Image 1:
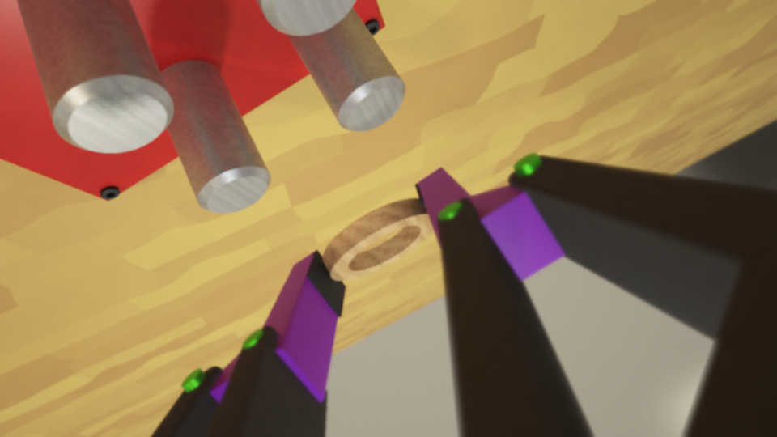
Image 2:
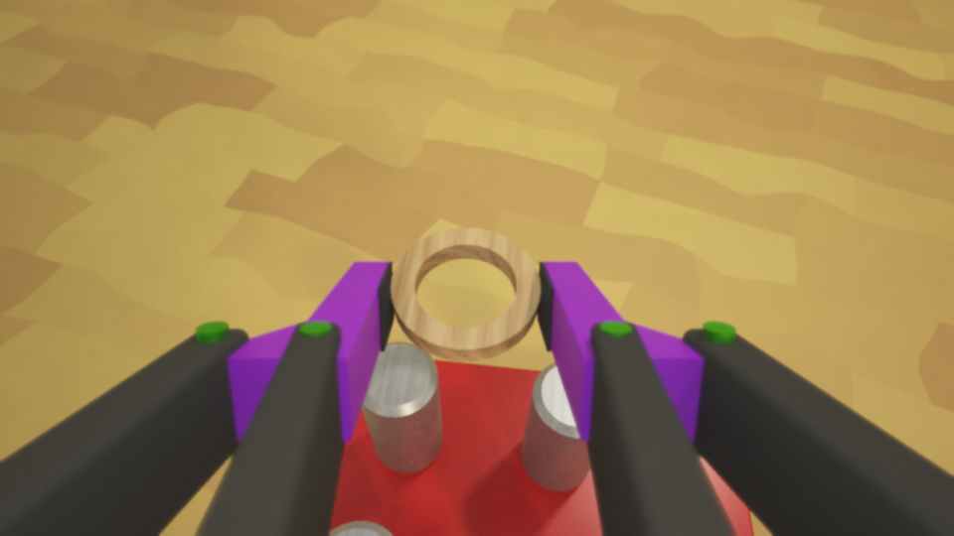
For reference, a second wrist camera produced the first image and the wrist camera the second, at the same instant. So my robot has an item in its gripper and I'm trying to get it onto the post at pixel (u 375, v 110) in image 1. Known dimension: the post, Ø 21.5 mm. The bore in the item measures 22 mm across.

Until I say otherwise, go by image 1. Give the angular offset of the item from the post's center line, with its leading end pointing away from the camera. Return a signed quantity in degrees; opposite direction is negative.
0.0
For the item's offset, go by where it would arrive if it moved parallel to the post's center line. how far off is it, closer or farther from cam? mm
farther, 6.3 mm
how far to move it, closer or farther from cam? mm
closer, 6.3 mm
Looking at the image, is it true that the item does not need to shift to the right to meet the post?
No
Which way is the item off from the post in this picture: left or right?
left
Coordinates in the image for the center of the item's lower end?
(376, 232)
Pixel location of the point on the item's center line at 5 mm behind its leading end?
(384, 248)
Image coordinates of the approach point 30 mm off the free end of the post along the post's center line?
(430, 196)
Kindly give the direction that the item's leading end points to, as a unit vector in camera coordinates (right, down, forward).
[-0.47, -0.81, 0.36]
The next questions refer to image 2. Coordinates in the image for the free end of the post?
(395, 374)
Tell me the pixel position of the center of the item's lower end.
(465, 297)
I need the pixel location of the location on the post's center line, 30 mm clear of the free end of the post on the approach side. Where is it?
(383, 309)
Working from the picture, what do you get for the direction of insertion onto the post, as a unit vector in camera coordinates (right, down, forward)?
[0.00, 0.63, 0.78]
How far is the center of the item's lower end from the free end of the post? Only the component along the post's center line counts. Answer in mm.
28.9 mm
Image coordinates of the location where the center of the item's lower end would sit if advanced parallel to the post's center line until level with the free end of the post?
(465, 360)
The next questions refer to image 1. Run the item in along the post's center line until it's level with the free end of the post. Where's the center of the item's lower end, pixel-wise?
(330, 151)
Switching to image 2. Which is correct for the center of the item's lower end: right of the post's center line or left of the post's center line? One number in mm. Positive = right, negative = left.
18.2
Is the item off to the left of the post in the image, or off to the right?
It's off to the right.
